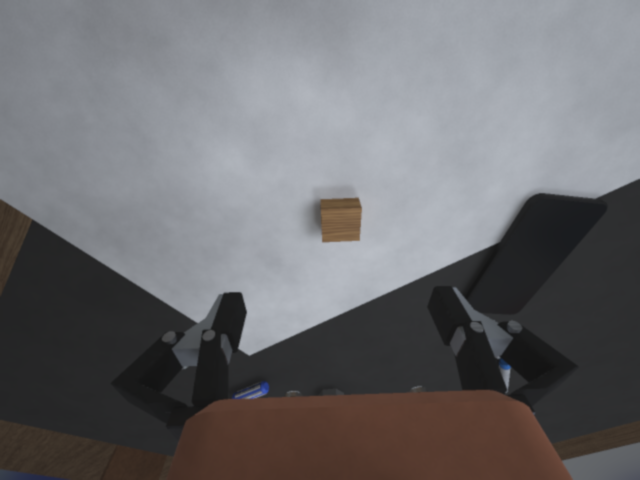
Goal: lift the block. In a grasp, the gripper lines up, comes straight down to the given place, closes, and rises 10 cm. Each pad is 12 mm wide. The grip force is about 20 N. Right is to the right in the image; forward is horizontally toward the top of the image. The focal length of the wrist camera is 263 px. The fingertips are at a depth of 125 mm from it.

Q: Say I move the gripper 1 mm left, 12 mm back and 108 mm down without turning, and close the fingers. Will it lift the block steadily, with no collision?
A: Yes.

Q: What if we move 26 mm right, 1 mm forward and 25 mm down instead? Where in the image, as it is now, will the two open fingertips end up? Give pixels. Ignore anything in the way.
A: [302, 263] and [460, 259]

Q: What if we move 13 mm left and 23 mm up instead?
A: [200, 347] and [417, 339]
